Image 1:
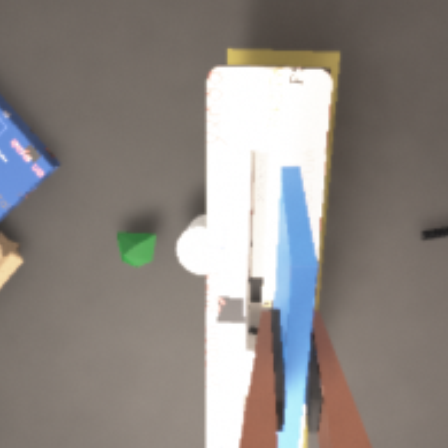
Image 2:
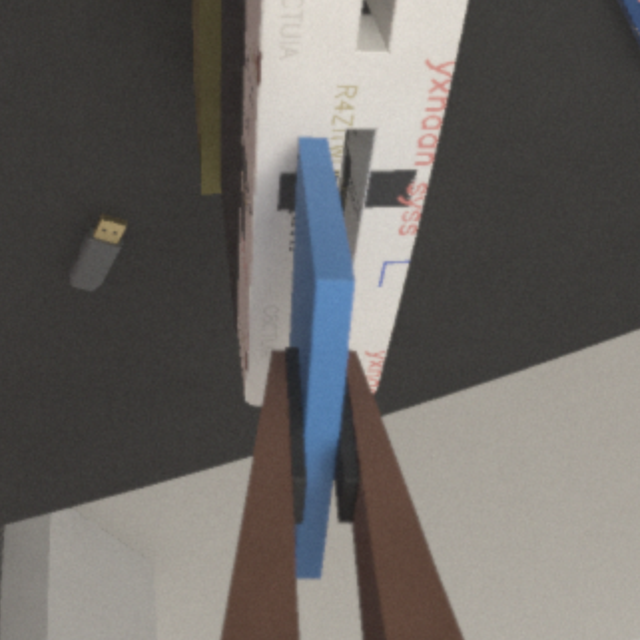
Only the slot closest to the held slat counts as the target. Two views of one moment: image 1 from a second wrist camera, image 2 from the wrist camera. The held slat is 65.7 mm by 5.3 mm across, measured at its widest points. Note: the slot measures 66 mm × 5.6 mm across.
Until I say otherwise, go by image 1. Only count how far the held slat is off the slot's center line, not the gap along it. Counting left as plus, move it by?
9 mm
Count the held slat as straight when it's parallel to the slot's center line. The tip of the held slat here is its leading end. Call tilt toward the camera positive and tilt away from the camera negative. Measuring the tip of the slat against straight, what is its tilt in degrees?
+13°
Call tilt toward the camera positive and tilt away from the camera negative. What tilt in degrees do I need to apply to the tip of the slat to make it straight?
-13°
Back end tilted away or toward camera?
away
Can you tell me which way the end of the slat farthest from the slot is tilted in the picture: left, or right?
Right
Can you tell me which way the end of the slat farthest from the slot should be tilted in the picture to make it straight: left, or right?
Left
